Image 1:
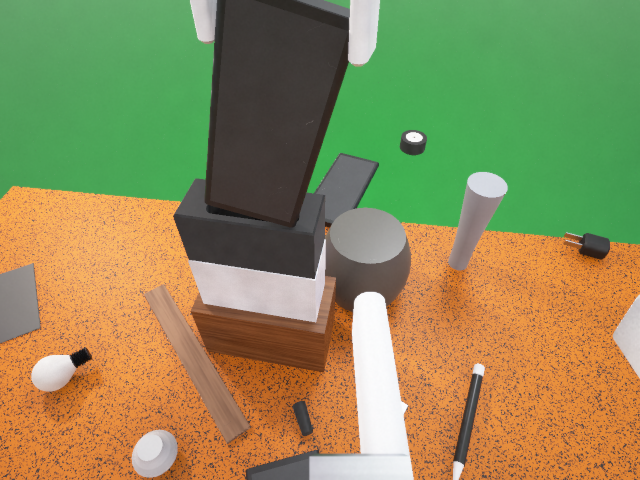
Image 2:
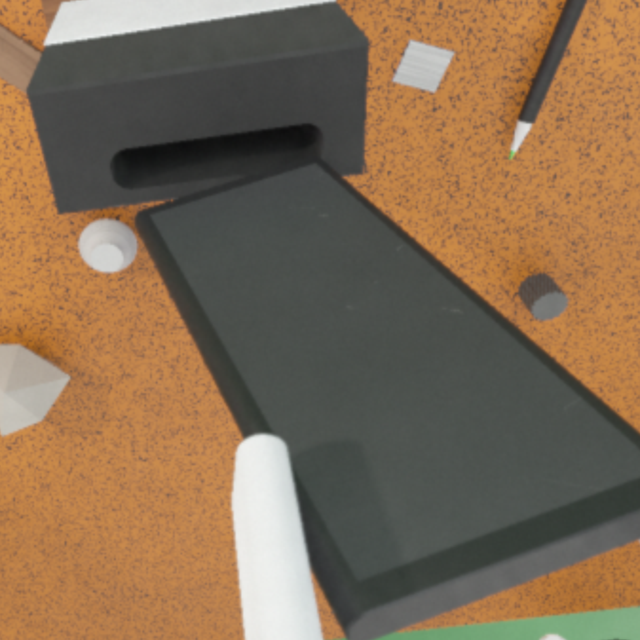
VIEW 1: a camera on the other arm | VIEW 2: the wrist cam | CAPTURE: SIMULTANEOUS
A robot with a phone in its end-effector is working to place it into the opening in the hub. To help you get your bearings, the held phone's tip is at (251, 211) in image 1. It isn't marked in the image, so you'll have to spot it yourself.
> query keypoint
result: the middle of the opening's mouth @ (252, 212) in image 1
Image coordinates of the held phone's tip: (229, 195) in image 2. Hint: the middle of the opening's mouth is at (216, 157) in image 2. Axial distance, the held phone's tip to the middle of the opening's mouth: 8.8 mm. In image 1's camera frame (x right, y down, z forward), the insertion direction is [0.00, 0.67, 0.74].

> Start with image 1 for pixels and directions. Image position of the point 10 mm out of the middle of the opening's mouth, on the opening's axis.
(250, 200)

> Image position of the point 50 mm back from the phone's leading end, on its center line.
(262, 152)

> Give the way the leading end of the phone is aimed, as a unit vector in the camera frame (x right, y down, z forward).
[-0.25, 0.60, 0.76]

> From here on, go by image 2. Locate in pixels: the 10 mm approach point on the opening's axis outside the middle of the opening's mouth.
(218, 171)

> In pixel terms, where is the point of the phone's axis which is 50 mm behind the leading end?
(299, 281)

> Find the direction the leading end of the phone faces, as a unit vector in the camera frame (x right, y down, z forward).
[-0.26, -0.59, 0.77]

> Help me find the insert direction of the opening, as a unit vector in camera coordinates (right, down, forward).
[-0.01, -0.63, 0.78]

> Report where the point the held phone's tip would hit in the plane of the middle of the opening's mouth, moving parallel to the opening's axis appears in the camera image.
(227, 182)

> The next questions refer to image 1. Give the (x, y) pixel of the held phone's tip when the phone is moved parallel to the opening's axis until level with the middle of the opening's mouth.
(252, 221)

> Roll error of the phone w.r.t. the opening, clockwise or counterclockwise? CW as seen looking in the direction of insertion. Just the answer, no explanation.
Counterclockwise

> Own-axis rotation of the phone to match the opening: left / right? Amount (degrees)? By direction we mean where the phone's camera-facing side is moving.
Left, 3.2 degrees

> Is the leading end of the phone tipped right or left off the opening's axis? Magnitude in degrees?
Left, 13.2 degrees

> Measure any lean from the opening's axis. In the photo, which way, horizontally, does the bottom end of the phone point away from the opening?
Left

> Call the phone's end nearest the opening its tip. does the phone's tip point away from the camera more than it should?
yes

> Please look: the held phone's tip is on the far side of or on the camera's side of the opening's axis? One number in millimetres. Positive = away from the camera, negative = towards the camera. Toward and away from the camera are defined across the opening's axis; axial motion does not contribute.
-8.7

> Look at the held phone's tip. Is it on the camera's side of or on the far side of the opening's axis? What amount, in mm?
Camera's side, 8.7 mm

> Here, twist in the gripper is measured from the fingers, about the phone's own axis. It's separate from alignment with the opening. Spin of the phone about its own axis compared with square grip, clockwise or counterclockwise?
Counterclockwise
